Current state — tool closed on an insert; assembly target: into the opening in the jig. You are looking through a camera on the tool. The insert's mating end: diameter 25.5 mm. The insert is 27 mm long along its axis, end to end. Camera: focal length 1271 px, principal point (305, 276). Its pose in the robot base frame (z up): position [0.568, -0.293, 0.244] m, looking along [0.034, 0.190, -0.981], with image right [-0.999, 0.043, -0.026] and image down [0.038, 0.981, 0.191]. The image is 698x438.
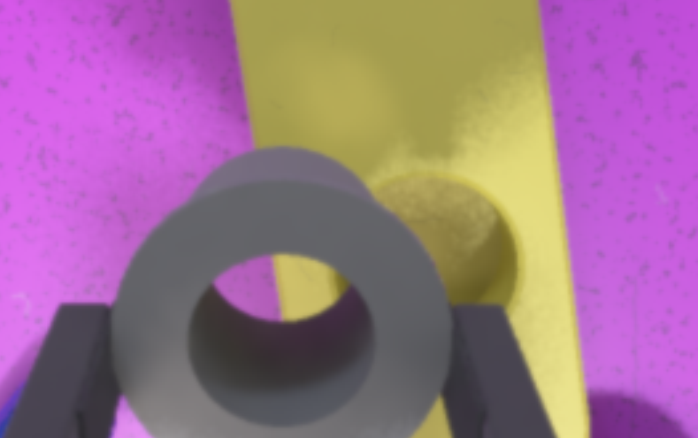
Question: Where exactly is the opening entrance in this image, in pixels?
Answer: (426, 269)
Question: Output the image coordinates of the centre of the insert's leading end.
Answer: (282, 248)
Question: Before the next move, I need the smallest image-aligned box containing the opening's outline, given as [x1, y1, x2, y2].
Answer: [333, 177, 519, 358]
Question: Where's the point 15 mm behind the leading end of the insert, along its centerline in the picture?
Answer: (281, 296)
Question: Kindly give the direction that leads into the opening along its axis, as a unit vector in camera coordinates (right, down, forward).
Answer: [0.03, -0.19, 0.98]
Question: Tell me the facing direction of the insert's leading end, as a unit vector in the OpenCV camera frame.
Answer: [-0.02, -0.37, 0.93]
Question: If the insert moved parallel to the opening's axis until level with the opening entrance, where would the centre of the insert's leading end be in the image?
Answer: (290, 217)
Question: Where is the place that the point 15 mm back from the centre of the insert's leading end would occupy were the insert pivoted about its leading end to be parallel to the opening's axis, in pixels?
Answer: (275, 271)
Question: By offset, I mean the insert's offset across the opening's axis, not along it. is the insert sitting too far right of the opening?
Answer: no
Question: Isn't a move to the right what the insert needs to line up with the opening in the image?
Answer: Yes
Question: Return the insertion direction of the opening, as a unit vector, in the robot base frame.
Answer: [0.00, 0.00, -1.00]
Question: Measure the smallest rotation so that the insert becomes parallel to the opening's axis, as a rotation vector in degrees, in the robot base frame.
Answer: [11, 2, 0]
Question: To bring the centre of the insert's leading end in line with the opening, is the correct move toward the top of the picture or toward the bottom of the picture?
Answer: Down
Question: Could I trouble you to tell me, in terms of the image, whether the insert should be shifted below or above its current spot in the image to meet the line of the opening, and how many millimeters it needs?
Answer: Below, 7.2 mm
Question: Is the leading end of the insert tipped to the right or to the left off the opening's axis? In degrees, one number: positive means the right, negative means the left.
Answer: -2
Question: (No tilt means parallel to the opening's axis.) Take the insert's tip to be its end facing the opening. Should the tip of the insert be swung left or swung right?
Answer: It should be swung right.
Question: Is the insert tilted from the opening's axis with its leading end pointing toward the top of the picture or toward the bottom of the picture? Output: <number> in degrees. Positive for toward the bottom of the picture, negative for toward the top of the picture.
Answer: -11
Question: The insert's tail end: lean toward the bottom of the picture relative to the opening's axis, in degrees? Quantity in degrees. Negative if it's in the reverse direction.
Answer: 11
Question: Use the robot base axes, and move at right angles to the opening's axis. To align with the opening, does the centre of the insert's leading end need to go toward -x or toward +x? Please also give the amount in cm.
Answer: 1.88 cm -x
